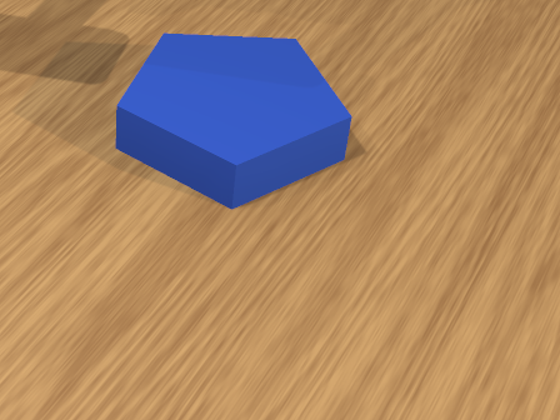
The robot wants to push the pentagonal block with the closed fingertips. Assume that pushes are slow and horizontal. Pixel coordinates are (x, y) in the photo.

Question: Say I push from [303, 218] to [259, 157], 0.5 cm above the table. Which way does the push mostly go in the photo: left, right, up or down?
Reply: up

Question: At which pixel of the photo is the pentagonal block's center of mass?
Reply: [230, 110]

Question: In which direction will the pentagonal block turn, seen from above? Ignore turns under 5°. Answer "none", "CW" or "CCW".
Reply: none
